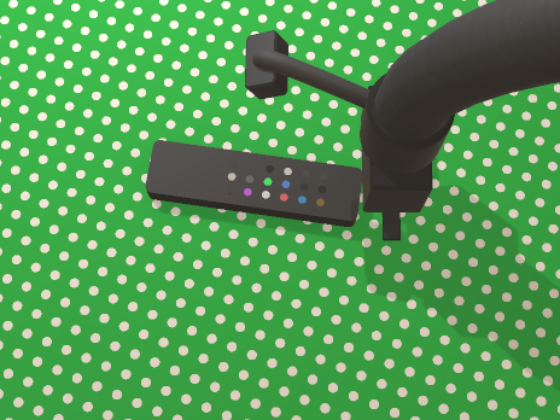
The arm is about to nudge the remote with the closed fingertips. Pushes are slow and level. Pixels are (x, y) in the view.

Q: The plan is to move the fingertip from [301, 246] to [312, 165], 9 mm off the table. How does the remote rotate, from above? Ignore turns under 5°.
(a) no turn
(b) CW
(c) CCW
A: c
